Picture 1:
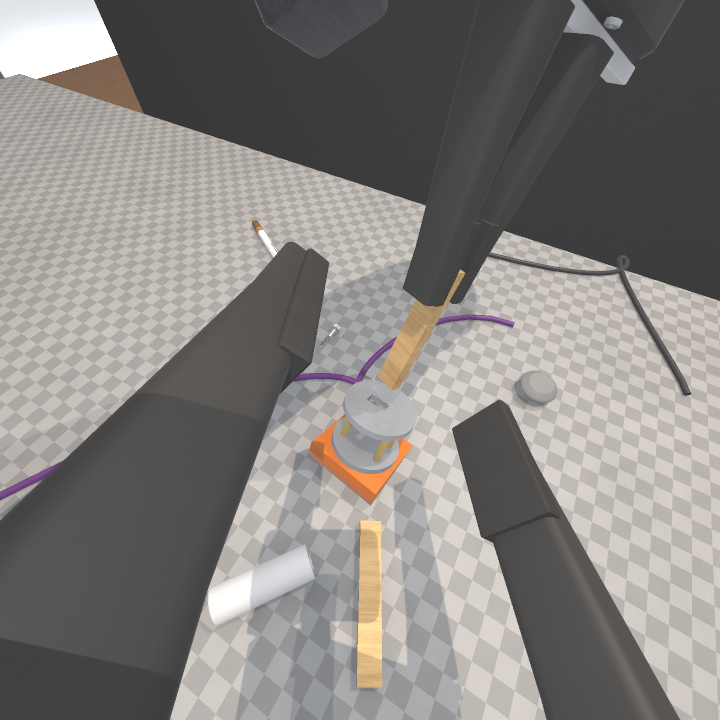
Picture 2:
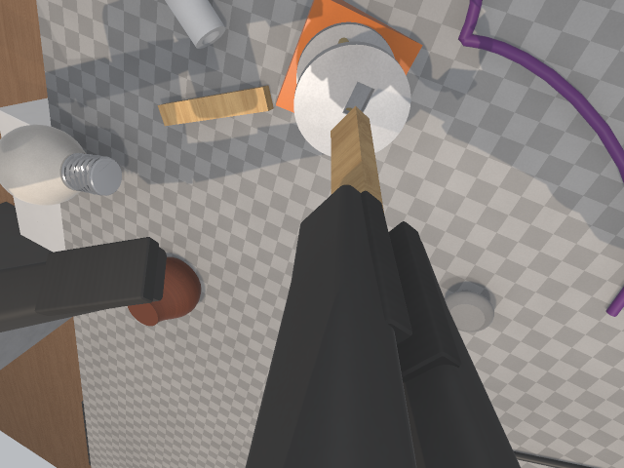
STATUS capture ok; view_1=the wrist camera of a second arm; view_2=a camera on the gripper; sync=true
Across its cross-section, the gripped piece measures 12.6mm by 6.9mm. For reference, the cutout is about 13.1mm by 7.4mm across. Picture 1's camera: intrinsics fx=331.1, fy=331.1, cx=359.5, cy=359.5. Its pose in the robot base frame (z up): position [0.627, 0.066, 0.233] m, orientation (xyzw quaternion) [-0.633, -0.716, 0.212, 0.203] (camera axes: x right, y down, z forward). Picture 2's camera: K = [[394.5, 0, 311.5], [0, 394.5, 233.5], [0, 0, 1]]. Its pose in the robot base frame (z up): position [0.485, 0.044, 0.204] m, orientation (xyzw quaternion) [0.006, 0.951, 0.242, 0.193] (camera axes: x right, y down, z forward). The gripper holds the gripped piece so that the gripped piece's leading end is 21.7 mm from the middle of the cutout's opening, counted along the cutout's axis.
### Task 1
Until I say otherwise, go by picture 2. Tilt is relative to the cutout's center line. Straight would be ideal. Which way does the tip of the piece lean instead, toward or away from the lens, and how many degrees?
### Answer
Toward the lens, 3°

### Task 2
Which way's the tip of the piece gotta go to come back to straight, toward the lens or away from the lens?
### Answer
Away

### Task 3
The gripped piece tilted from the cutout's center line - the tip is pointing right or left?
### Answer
right

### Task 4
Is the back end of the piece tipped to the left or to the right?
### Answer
left

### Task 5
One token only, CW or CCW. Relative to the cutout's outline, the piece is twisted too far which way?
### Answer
CW

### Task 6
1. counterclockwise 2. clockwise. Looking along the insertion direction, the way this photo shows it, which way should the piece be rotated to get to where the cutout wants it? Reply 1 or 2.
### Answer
1

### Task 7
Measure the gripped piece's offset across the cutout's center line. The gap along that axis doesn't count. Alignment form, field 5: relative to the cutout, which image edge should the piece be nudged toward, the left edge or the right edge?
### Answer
Right edge

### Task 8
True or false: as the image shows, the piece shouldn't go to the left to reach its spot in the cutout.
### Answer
True

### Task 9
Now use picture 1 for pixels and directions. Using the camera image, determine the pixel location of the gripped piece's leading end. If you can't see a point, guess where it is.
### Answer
(388, 381)

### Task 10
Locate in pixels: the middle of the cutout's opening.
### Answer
(378, 402)

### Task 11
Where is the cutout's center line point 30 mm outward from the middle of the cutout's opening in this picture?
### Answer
(393, 365)

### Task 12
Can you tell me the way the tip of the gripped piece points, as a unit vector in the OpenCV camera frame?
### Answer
[-0.32, 0.73, 0.61]

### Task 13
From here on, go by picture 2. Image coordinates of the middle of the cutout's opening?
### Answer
(358, 101)

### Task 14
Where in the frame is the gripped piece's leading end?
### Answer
(349, 124)

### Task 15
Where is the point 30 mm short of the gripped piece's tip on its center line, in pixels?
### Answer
(353, 172)

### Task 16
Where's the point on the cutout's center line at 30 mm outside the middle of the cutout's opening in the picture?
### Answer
(366, 134)

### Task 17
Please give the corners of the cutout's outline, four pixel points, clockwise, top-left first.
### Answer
(357, 82), (374, 89), (359, 119), (343, 112)

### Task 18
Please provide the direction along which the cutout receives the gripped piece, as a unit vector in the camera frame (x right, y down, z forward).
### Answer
[0.00, -0.63, 0.77]

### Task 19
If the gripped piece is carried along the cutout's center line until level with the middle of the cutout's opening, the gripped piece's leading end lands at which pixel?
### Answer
(345, 101)

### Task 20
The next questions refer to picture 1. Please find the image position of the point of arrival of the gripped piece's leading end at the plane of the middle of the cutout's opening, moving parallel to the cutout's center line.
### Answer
(377, 407)

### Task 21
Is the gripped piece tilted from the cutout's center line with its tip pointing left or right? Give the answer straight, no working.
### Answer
left

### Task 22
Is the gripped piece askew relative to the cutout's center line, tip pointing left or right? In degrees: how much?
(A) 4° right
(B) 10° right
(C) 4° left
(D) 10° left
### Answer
C
